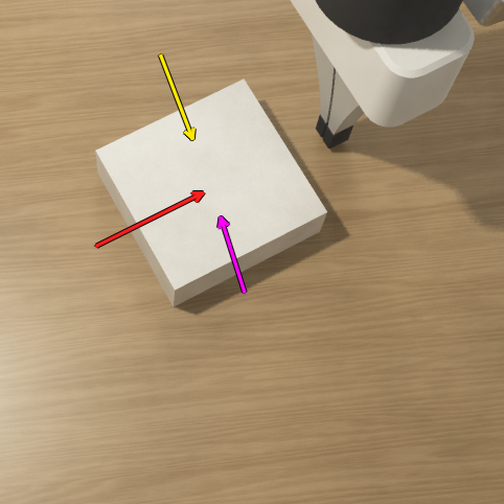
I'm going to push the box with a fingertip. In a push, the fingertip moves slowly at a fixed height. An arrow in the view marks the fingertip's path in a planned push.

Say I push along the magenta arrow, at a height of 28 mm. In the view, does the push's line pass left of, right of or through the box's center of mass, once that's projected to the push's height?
Through it

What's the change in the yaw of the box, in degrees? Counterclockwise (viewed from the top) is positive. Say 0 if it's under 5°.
0
